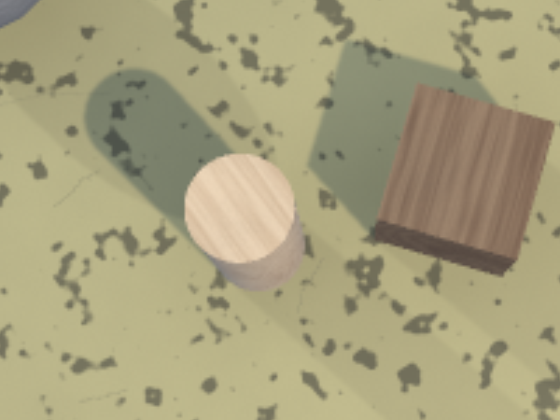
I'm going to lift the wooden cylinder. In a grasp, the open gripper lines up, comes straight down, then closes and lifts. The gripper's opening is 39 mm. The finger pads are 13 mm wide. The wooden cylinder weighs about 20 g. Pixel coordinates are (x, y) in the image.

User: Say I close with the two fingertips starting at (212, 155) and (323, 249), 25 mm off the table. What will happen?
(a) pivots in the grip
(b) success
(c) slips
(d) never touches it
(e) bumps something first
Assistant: b
